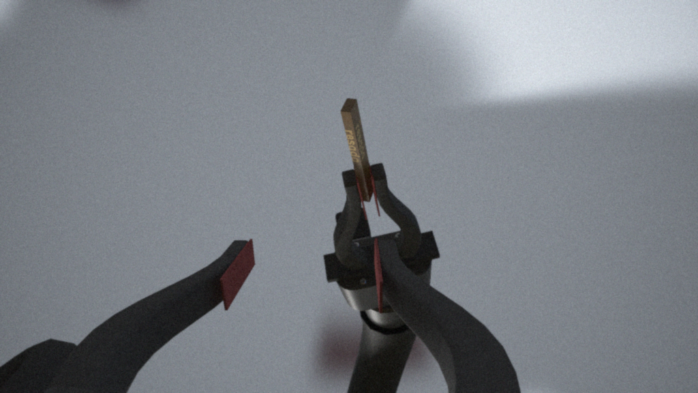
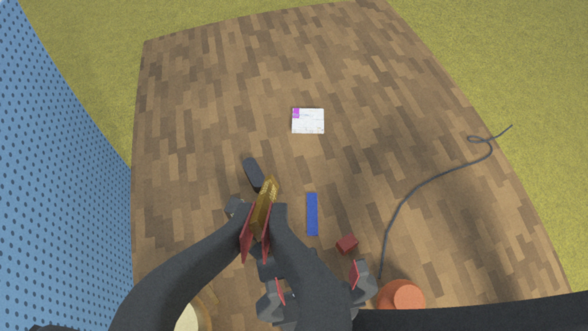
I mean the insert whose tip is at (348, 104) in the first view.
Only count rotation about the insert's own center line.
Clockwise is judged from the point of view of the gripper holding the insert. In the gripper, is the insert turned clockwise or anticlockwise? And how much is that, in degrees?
Anticlockwise, 28 deg
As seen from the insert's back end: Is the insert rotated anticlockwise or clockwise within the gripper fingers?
Anticlockwise
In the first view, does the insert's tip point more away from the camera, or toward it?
Toward
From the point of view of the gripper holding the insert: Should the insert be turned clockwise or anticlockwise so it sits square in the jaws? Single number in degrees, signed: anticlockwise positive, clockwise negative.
-28
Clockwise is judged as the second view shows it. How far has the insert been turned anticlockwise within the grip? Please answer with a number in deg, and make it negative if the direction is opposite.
28
